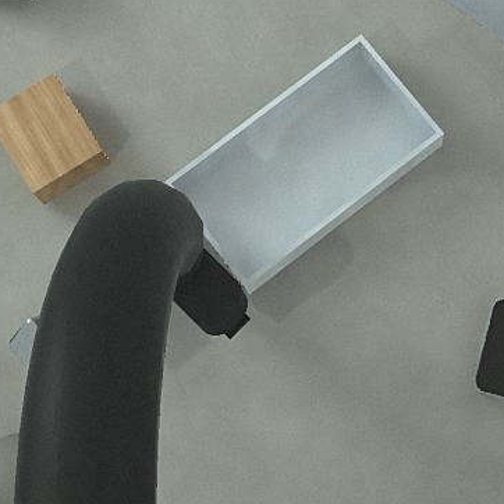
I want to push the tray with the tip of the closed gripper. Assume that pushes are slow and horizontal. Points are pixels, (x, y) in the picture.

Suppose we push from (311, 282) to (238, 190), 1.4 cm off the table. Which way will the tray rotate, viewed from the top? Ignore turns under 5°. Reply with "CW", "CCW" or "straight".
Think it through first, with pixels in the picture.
In the picture, it goes mostly up.
The center of mass is at (305, 165).
The push's line passes left of the center of mass.
Pushing up, left of the center of mass, turns it clockwise.
Answer: CW
